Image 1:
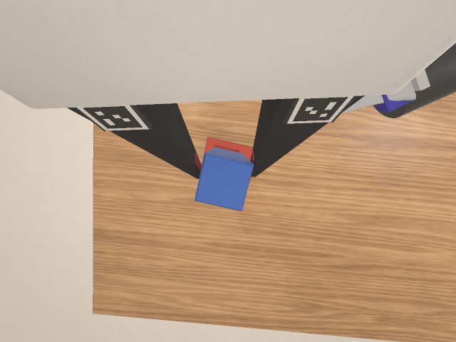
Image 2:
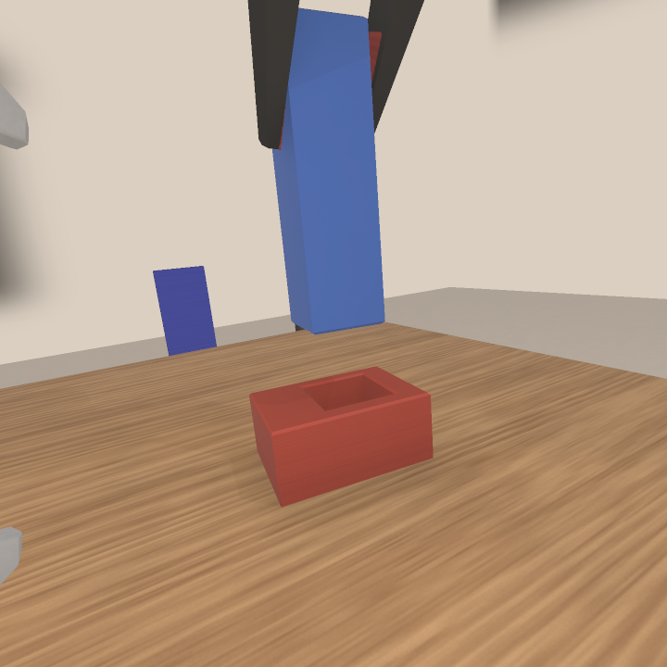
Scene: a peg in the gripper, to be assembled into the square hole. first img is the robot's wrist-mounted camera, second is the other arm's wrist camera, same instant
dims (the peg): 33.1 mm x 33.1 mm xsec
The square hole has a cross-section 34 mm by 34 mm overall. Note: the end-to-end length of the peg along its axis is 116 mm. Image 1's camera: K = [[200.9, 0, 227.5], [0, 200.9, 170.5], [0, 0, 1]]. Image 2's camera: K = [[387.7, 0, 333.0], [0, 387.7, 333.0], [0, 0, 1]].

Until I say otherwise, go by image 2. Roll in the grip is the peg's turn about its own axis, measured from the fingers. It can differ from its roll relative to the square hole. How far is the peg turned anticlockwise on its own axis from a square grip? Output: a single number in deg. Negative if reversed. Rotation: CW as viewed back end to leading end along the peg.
-15
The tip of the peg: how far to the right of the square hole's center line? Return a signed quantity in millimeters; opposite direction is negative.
-2.1
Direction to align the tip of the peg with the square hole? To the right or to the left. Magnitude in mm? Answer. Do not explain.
right, 2.1 mm
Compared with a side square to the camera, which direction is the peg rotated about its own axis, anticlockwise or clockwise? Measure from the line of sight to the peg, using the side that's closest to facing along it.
anticlockwise
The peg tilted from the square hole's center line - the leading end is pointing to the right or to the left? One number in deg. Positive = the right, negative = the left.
0
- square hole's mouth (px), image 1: [224, 160]
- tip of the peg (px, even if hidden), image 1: [225, 163]
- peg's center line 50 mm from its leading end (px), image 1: [225, 169]
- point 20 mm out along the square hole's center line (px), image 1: [224, 161]
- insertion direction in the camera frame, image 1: [0.00, -0.16, 0.99]
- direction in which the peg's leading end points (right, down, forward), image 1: [0.00, -0.15, 0.99]
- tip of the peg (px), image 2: [335, 323]
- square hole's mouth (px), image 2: [346, 389]
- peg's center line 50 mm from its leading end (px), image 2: [326, 210]
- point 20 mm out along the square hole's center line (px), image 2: [342, 349]
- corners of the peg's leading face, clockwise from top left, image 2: [294, 323], [352, 314], [381, 323], [315, 334]
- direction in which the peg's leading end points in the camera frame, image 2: [0.09, 0.97, 0.22]
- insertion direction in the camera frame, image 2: [0.09, 0.97, 0.21]
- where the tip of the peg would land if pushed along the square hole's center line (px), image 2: [342, 390]
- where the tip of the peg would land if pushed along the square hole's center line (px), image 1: [225, 160]
